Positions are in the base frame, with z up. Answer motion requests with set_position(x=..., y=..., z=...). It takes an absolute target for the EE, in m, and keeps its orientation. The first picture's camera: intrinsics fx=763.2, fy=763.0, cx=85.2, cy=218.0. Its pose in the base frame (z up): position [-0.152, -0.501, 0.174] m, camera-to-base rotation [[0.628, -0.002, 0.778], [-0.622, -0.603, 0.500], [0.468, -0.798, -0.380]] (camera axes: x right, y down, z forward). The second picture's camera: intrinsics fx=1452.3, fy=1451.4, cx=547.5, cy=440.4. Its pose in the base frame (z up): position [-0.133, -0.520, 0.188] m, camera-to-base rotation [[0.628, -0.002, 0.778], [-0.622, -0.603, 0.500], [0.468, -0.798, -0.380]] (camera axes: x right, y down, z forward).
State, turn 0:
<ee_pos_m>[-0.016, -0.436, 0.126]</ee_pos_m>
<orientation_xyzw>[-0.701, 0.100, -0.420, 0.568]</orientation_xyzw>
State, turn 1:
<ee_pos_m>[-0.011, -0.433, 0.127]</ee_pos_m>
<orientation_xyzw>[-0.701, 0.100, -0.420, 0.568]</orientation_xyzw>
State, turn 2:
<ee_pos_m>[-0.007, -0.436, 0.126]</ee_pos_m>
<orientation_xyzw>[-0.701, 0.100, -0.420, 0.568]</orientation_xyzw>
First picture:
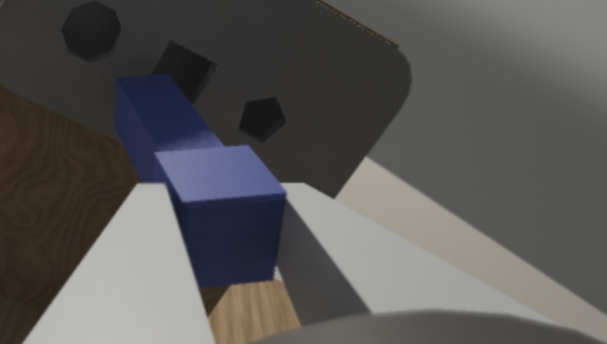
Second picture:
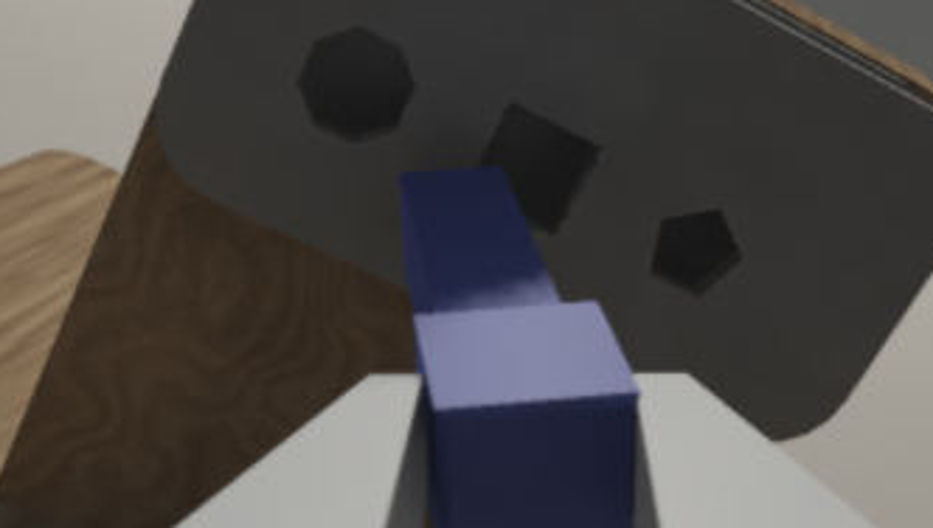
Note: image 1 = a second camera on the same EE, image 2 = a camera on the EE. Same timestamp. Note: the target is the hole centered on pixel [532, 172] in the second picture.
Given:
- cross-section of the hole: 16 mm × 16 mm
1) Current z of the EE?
0.126 m
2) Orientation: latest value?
[-0.701, 0.100, -0.420, 0.568]
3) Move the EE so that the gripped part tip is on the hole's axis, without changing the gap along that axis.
set_position(x=0.000, y=-0.442, z=0.136)
